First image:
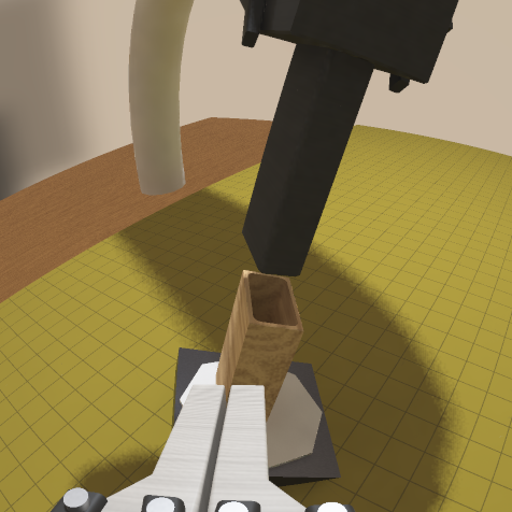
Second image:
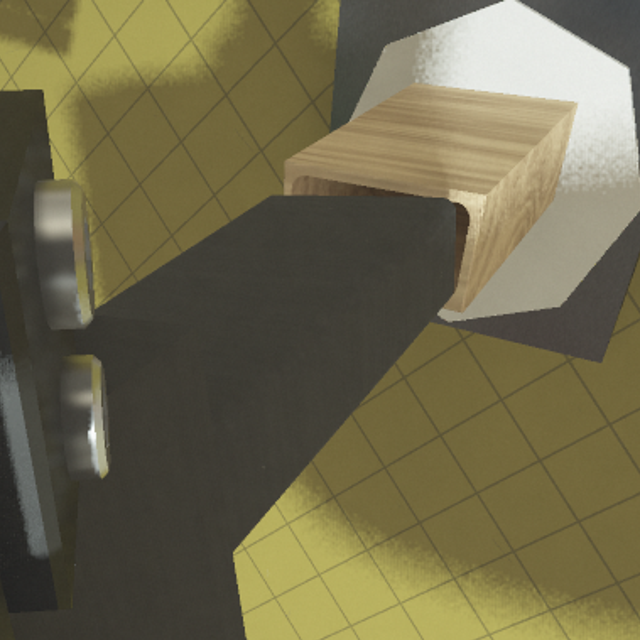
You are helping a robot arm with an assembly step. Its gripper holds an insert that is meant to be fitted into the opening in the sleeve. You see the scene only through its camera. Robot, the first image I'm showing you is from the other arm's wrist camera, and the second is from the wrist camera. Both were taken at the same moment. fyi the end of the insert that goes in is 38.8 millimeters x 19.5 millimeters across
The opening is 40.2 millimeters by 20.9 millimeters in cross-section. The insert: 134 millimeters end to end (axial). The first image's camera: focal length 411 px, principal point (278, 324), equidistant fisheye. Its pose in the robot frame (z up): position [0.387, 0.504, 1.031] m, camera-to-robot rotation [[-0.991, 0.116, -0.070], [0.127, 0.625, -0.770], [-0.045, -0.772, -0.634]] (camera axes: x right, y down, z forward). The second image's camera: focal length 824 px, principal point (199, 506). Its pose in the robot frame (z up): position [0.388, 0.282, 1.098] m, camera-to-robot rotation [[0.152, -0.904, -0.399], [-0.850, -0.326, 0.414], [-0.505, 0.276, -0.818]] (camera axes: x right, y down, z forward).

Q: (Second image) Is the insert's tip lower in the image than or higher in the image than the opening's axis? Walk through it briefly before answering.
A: Tip at (357, 245), opening at (372, 237)
Gap along the axis ≈ 20.6 mm
Pushed straight in, it lands at (397, 211)
Its miss has a component of 30.1 px up in the image
Scale that way ≈ 4.64 px/mm
Offset = 30.1 / 4.64 = 6.5 mm
=> higher

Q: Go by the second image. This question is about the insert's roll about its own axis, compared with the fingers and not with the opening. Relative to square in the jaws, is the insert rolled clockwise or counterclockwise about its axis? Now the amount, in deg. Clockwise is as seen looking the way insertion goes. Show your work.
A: Across its tip, its midline runs from (356, 200) to (359, 287)
Square in the fingers, that would run from (362, 201) to (353, 286)
So it's rolled about 9° counterclockwise
=> 9° counterclockwise

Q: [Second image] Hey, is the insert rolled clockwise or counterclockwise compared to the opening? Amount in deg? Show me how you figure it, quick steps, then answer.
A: Across its tip, its midline runs from (356, 200) to (359, 287)
Matched to the opening, that would run from (362, 201) to (353, 286)
So it's rolled about 9° counterclockwise
=> 9° counterclockwise

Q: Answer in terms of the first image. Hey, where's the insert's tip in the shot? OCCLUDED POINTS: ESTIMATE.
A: (268, 253)

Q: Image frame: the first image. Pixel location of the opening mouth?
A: (271, 297)

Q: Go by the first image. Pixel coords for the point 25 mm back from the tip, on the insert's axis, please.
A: (283, 204)

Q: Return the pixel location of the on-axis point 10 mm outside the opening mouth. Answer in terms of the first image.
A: (277, 280)

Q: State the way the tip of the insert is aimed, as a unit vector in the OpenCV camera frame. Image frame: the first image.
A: [-0.27, 0.77, 0.58]

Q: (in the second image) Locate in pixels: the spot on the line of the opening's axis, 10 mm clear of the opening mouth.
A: (353, 253)

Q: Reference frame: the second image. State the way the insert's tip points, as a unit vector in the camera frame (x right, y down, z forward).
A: [0.53, -0.55, 0.65]

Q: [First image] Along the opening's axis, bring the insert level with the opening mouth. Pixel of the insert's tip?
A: (257, 290)
